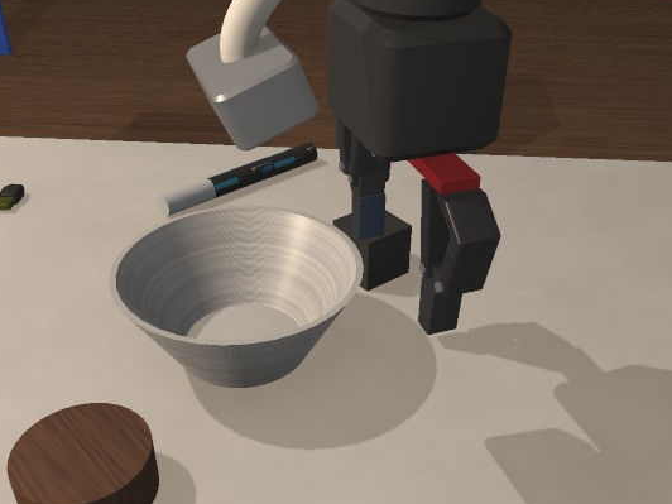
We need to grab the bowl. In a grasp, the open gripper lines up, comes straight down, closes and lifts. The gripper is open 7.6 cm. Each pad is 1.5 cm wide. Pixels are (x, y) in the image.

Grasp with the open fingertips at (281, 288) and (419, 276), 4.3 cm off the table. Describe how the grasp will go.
It swings in the fingers, since they grip too far from its center of mass.
